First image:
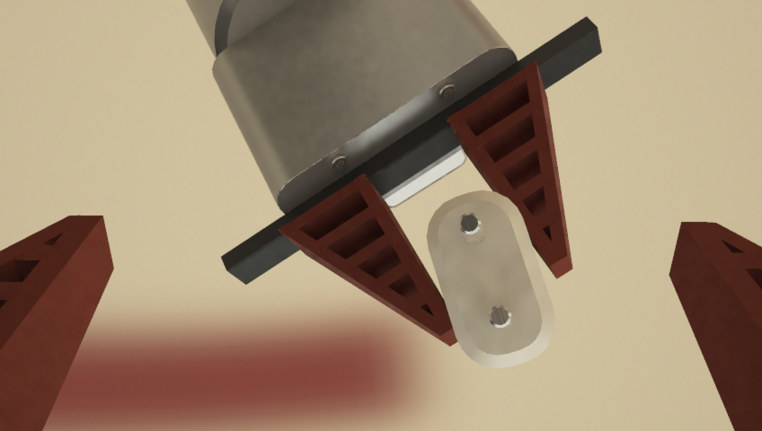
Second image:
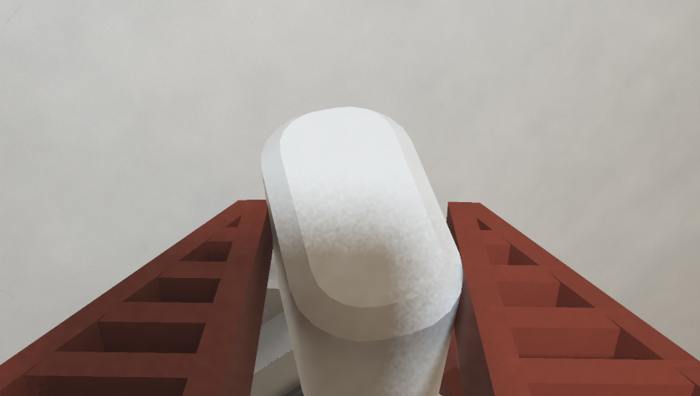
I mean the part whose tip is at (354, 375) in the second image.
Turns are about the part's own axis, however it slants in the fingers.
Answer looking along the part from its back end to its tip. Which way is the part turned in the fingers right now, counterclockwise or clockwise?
counterclockwise
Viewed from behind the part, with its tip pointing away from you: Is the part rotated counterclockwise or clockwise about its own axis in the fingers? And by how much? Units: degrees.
counterclockwise, 15 degrees
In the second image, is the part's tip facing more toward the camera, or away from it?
away
